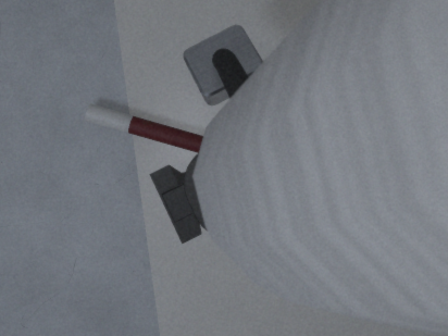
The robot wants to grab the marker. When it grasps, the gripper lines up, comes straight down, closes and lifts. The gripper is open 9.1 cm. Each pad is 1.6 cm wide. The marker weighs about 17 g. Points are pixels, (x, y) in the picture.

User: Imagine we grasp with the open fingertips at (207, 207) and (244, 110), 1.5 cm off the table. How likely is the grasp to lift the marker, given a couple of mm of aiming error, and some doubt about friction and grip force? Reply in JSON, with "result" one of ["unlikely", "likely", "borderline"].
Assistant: {"result": "unlikely"}
